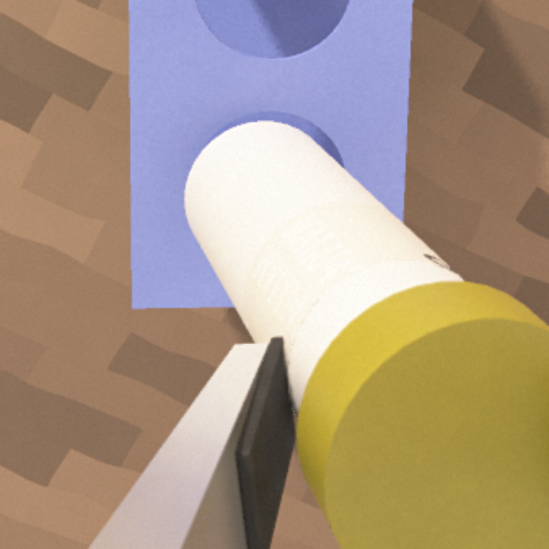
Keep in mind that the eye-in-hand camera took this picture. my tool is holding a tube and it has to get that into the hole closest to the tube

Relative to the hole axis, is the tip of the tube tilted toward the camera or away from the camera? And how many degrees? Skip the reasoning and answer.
Away, 1°
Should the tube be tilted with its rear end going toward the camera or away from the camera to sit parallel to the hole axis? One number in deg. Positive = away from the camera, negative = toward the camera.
1
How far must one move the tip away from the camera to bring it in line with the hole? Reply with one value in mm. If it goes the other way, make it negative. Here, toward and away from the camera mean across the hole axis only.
0.3
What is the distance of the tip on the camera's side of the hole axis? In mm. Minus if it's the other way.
0.3
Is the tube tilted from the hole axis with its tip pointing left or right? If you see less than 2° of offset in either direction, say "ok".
Left
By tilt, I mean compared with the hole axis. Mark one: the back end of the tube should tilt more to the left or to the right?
left
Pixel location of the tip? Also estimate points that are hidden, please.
(259, 193)
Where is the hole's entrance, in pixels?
(270, 185)
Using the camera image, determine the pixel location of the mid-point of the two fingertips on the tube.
(434, 378)
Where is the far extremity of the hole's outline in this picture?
(277, 257)
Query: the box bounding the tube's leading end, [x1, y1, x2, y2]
[191, 127, 324, 258]
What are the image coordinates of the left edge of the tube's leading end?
(191, 204)
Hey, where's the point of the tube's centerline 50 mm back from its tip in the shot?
(349, 307)
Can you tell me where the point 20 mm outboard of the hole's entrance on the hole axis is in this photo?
(274, 227)
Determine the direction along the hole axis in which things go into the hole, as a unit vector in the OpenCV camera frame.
[-0.15, -0.25, 0.96]
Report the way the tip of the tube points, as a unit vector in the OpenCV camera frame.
[-0.33, -0.22, 0.92]
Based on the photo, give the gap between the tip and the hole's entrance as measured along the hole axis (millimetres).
4.4 mm
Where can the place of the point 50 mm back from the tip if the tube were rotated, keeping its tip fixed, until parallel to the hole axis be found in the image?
(270, 323)
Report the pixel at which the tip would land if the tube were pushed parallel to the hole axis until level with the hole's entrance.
(258, 185)
